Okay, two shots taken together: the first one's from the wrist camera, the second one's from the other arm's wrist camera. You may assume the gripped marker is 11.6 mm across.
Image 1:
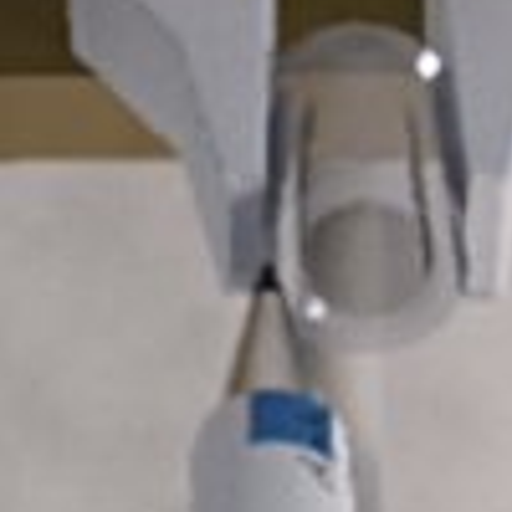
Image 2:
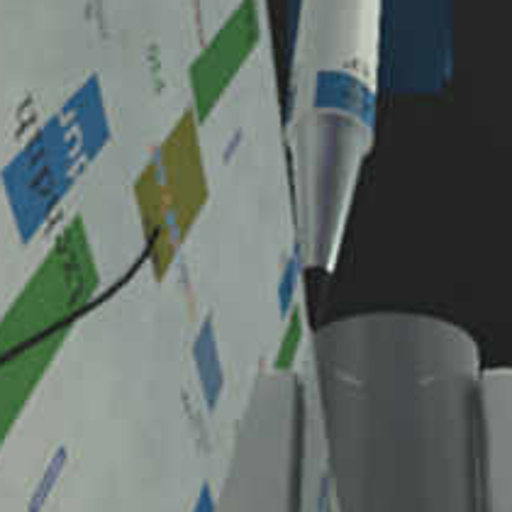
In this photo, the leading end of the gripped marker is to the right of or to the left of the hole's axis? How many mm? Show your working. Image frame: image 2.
Leading end at [312, 325], hole at [390, 355]
Gap along the axis ≈ 5.1 mm
Pushed straight in, it lands at [310, 366]
Its miss has a component of 79.4 px to the left
Scale that way ≈ 9.32 px/mm
Offset = 79.4 / 9.32 = 8.5 mm
=> 8.5 mm left
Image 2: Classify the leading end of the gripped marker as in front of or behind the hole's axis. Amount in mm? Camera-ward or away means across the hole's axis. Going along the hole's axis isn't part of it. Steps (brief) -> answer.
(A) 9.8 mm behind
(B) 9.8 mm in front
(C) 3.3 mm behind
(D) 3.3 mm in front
Image 2: leading end at [312, 325], hole at [390, 355]
Image 1: leading end at [268, 268], hole at [366, 267]
Let g be the gap along the axis, d the offset away from image 2's camera, and s the offset to the right in image 2
s ≈ -8.5 mm
In image 2 it looks 3.3 mm out along the axis: 0.89 g - 0.45 d - 0.02 s = 3.3
In image 1 it looks -0.5 mm out along the axis: 0.49 g - 0.87 d + 0.02 s = -0.5
Solving: g = 5.2 mm, d = 3.3 mm
=> C
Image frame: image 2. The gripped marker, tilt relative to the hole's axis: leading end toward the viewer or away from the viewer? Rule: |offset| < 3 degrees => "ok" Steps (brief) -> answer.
Leading end at [312, 325]
50 mm back along its center line: [339, 23]
If it were straight, that would be at [331, 25]
The difference has a component of 2.2 px toward the viewer
At about 5.03 px/mm, that's 2.2 / 5.03 = 0.4 mm
Its tail end leans asin(0.4 / 50) = 0° that way
=> ok
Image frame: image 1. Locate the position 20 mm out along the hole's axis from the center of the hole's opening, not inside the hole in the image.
[373, 389]
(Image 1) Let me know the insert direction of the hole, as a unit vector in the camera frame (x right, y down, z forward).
[0.00, -0.65, 0.76]
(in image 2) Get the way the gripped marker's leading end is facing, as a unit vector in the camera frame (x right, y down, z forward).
[-0.02, 0.75, -0.66]
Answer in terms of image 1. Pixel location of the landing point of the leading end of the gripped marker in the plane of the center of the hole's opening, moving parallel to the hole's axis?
[269, 240]
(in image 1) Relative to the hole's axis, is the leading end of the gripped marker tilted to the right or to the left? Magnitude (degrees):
1 degree left
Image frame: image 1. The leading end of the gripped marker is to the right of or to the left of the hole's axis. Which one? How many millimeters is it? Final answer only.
8.6 mm left
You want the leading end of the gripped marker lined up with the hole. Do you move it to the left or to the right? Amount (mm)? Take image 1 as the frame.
8.6 mm right
